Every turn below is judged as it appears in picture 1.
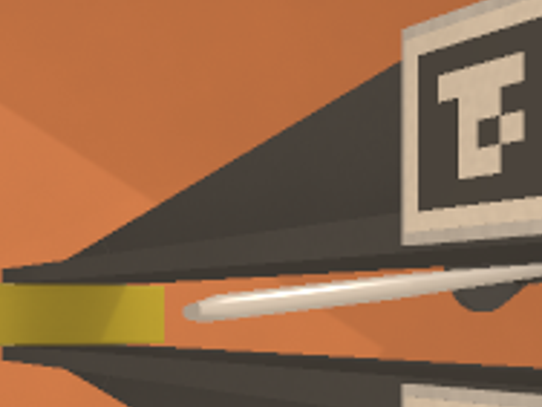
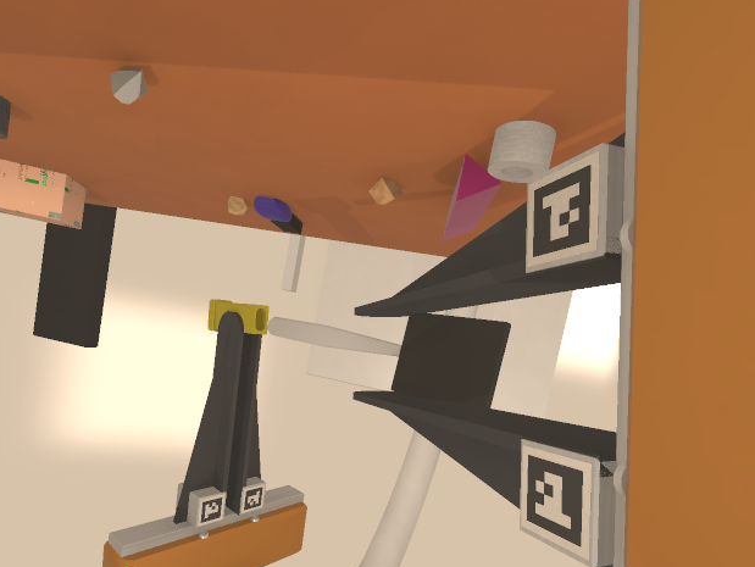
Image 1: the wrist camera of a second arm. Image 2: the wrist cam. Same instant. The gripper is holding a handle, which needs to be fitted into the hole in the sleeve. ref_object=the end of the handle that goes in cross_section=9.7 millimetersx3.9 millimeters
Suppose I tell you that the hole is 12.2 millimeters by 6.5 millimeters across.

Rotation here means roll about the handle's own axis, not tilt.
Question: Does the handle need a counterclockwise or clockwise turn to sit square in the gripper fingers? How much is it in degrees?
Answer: clockwise, 10°
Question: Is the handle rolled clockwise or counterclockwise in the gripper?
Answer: counterclockwise
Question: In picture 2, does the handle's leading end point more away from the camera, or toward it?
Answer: away
